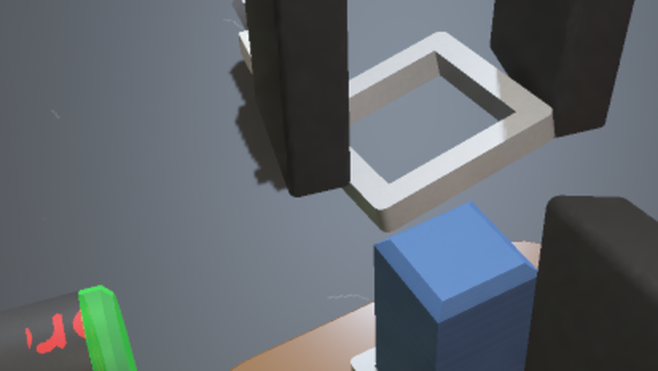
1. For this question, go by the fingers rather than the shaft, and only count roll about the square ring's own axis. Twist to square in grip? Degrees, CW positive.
+12.7°
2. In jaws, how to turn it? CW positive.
+12.7°
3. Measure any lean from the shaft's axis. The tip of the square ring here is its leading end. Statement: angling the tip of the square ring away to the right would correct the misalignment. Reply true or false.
false
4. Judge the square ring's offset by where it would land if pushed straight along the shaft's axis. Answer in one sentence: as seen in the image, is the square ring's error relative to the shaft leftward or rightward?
Its error is leftward.
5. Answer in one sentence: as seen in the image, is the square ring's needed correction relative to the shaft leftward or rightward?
Its needed correction is rightward.
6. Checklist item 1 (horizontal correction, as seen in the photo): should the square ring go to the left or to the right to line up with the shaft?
Right
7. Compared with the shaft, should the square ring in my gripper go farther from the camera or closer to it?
It should go farther from the camera.
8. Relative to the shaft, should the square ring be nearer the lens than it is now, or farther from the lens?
Farther
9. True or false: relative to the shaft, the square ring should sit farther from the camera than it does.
True
